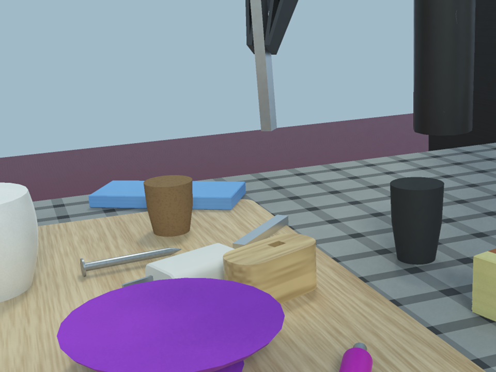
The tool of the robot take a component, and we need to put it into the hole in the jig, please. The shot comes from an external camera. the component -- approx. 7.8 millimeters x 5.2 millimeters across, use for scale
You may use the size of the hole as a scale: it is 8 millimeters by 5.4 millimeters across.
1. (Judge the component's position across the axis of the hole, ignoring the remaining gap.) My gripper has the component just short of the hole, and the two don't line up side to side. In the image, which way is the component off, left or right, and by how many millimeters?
Left, 1.5 mm

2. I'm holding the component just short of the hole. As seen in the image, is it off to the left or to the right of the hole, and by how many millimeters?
To the left, 1.5 mm

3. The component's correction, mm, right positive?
1.5 mm

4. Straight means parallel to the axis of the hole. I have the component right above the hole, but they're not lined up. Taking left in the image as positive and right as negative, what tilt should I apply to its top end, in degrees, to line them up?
-2°
